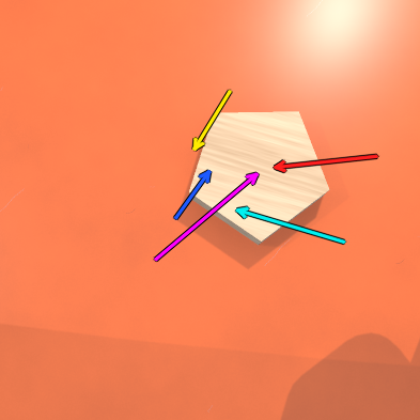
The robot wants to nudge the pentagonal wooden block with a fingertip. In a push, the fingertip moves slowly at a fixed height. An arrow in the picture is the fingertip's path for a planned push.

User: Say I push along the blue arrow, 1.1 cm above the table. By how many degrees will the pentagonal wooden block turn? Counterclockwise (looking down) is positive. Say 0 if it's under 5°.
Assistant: -19
